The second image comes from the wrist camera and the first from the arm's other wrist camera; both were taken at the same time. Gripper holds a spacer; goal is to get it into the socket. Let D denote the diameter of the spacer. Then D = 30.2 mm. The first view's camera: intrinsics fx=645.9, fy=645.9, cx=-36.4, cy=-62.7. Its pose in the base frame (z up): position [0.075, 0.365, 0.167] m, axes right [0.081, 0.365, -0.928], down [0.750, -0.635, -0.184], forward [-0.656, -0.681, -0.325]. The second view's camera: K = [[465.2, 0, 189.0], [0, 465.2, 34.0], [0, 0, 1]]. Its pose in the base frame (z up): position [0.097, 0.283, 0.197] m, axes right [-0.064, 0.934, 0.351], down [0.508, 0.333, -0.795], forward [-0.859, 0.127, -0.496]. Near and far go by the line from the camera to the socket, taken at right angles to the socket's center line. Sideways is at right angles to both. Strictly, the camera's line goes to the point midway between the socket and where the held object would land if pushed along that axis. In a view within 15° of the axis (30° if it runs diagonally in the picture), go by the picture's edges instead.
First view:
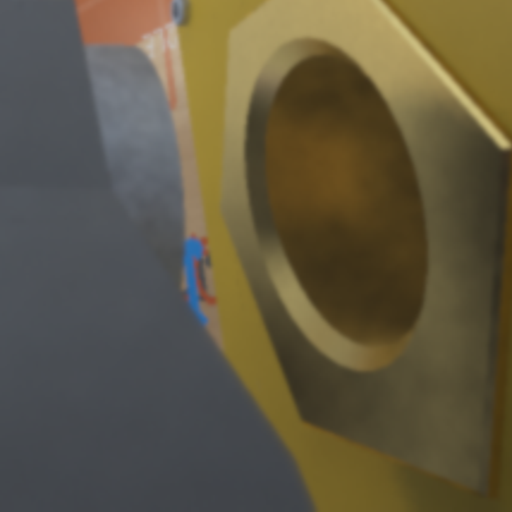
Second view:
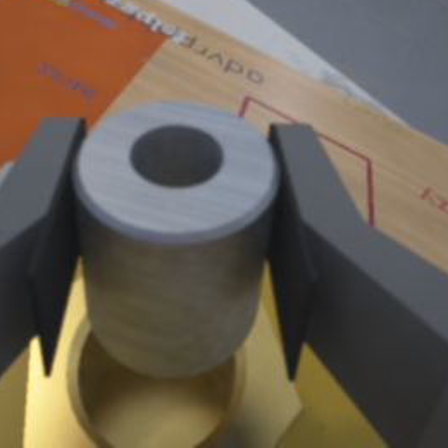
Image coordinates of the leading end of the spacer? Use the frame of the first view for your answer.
(134, 181)
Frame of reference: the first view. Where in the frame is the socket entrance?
(314, 189)
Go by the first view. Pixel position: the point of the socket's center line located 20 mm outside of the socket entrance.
(145, 186)
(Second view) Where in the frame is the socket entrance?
(157, 353)
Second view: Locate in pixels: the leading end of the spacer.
(172, 283)
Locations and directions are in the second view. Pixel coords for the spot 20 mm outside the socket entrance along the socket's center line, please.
(158, 286)
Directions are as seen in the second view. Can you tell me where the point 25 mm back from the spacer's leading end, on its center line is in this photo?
(176, 173)
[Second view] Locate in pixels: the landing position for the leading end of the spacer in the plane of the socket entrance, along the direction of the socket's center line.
(170, 357)
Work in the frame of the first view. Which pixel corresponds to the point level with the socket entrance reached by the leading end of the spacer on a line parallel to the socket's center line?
(326, 185)
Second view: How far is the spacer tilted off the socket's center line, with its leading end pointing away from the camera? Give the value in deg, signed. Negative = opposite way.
0
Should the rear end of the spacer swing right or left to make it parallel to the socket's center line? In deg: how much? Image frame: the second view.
0°
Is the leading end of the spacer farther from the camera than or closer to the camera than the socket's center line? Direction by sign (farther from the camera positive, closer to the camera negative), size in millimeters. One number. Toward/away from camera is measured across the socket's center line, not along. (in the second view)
-0.8
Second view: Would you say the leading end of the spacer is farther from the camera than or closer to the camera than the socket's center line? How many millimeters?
Closer, 0.8 mm
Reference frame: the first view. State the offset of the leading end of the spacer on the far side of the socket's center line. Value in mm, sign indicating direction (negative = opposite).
-2.6
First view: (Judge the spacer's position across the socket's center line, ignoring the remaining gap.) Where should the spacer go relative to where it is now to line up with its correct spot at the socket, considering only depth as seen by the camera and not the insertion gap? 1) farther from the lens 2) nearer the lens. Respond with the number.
1
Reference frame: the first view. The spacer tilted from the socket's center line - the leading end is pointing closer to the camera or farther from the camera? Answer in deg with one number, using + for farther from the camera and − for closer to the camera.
0
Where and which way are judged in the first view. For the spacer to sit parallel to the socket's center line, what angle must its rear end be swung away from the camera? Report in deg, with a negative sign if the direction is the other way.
0
